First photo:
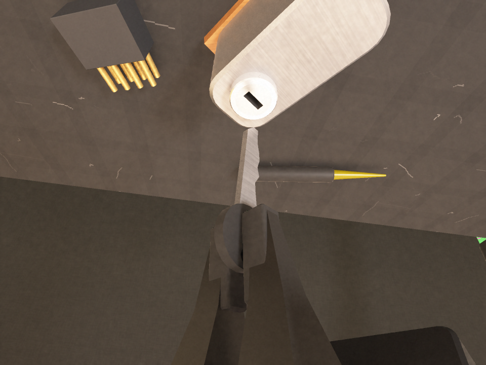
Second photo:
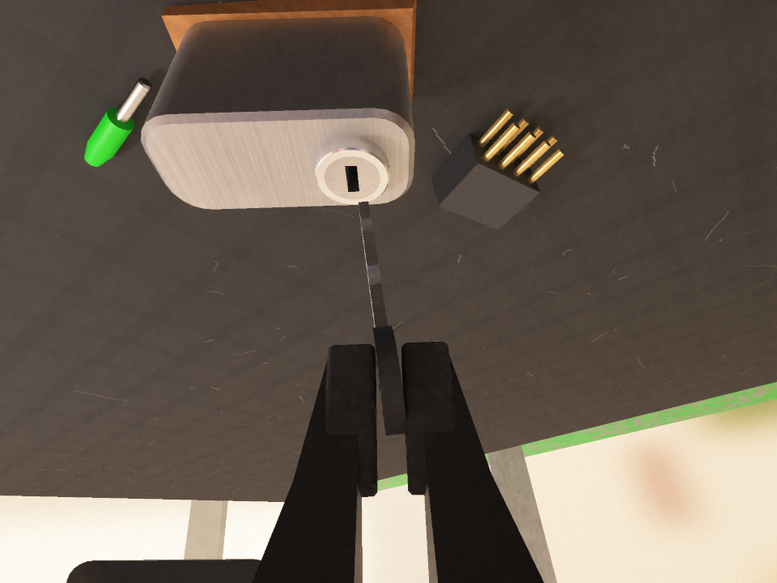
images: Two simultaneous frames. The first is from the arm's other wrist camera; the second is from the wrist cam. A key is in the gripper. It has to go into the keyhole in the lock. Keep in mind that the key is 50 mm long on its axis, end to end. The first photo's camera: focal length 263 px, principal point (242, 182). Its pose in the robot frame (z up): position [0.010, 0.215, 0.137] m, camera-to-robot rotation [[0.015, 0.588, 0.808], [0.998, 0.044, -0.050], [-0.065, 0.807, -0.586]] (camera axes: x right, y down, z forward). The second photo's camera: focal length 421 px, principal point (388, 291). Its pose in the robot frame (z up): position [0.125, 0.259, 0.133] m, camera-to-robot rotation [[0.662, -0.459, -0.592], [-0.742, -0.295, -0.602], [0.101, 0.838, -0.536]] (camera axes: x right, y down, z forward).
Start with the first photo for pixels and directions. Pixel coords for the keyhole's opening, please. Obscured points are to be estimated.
(253, 100)
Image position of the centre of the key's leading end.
(253, 130)
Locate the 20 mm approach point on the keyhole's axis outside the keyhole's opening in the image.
(254, 136)
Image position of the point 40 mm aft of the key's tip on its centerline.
(243, 235)
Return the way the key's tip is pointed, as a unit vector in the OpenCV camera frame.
[0.09, -0.82, 0.57]
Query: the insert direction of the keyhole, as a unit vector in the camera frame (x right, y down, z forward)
[0.01, -0.78, 0.63]
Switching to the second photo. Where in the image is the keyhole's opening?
(352, 179)
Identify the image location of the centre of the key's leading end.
(363, 205)
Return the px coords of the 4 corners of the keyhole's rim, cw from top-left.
(344, 166), (356, 165), (359, 191), (348, 191)
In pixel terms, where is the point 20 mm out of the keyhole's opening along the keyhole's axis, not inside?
(351, 243)
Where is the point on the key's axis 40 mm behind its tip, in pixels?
(388, 376)
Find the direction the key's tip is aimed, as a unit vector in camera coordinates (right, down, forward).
[-0.13, -0.83, 0.53]
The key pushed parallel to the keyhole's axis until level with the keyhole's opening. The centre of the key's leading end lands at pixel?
(363, 168)
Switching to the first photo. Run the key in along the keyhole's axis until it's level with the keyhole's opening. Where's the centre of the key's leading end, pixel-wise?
(253, 110)
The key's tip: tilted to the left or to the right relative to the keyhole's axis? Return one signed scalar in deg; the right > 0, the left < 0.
5
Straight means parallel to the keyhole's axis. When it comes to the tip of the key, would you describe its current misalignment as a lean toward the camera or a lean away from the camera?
Toward
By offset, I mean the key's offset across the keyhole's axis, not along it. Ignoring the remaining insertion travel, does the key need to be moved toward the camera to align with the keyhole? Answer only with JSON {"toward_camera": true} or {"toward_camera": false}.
{"toward_camera": true}
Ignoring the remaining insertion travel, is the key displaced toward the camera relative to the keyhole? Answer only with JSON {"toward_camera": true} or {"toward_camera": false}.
{"toward_camera": false}
